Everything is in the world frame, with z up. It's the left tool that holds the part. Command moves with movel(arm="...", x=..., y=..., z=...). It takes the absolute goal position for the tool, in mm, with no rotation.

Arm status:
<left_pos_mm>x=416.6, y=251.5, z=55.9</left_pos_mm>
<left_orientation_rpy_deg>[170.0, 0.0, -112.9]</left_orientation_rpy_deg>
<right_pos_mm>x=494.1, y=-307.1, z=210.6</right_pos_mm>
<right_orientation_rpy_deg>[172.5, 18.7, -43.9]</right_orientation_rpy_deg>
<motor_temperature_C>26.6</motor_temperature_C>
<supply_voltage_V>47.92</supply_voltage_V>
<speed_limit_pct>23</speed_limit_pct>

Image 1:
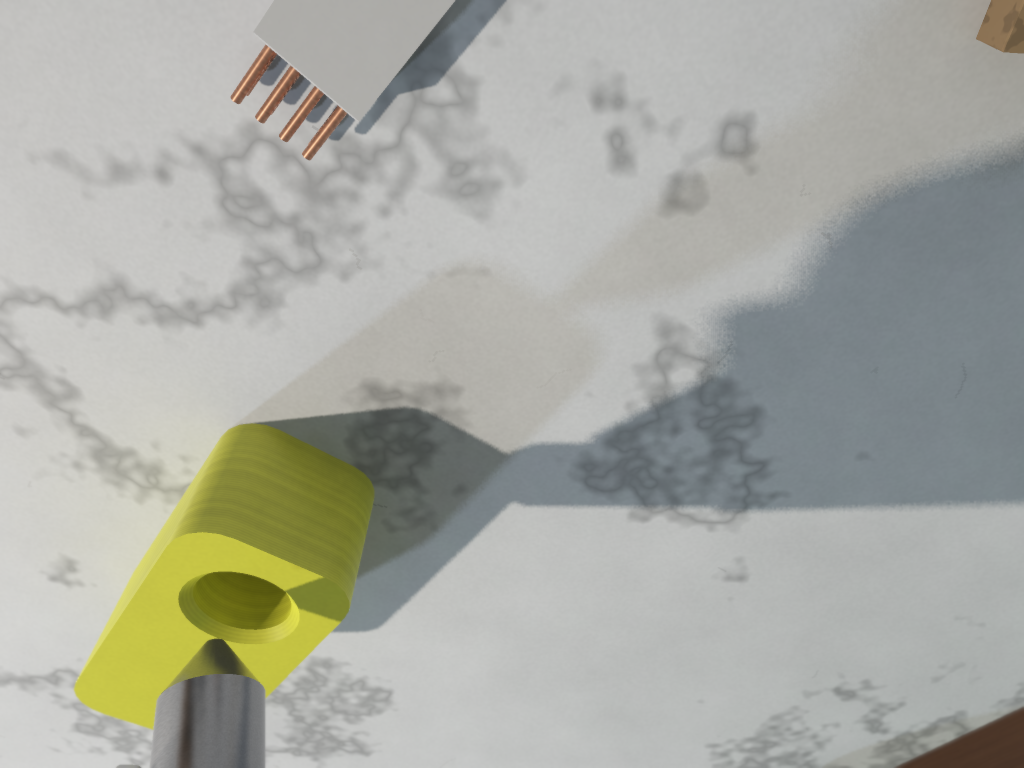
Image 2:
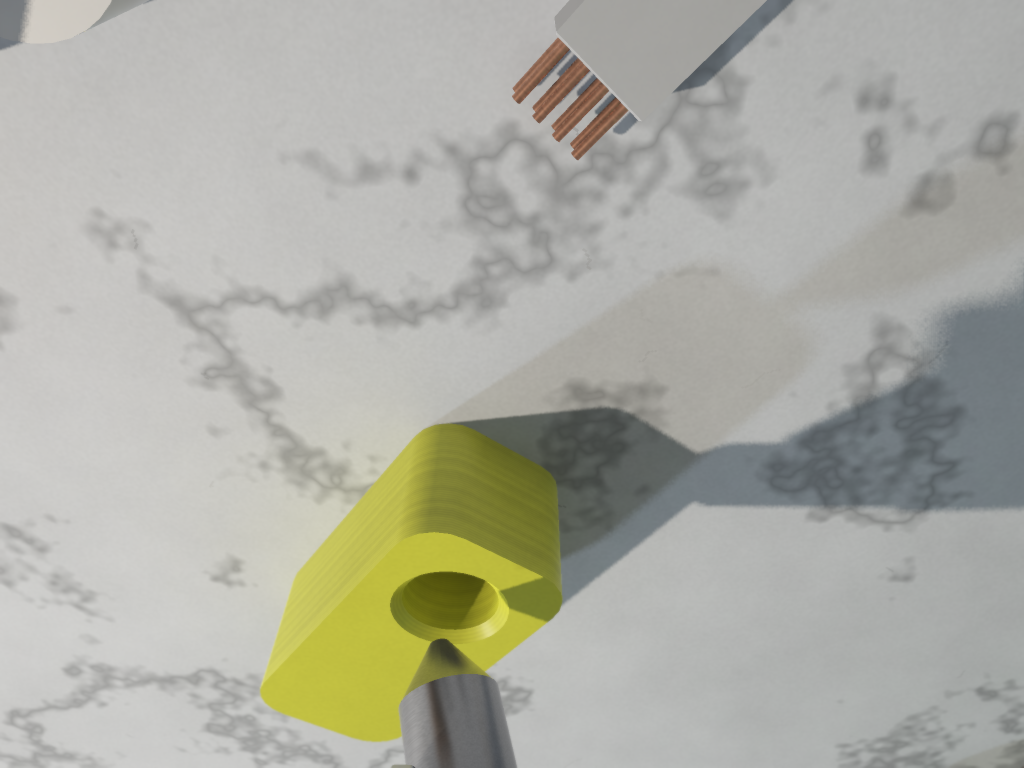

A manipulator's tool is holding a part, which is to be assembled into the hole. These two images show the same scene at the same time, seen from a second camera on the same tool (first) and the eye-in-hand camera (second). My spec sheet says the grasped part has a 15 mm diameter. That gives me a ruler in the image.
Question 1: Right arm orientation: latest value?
[172.5, 18.7, -43.9]
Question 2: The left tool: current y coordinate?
251.5 mm
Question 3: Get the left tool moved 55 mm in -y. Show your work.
Now at x=416.6, y=251.5, z=55.9
Move by x=0.0, y=-55.0, z=0.0
x: 416.6 + 0.0 = 416.6
y: 251.5 - 55.0 = 196.5
z: 55.9 + 0.0 = 55.9
So: movel(arm="left", x=416.6, y=196.5, z=55.9)
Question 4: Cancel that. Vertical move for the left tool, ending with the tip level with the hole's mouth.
movel(arm="left", x=416.6, y=251.5, z=47.9)
